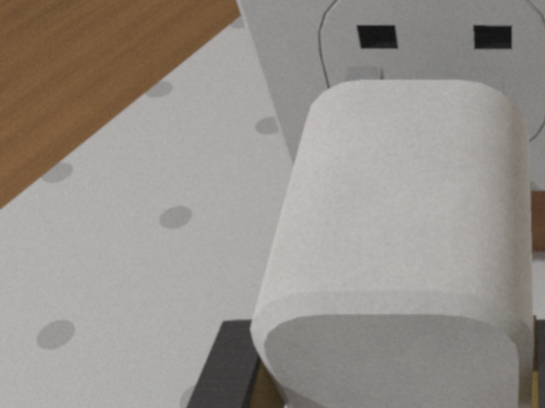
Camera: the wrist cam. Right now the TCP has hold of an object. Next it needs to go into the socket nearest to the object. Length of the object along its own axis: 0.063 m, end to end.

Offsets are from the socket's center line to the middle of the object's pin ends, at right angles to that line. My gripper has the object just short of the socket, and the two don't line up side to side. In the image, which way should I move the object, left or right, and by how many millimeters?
Right, 0.8 mm
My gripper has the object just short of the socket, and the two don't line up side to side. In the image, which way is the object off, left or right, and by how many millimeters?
Left, 0.8 mm
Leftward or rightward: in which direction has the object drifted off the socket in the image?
Leftward
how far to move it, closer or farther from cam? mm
closer, 1.5 mm
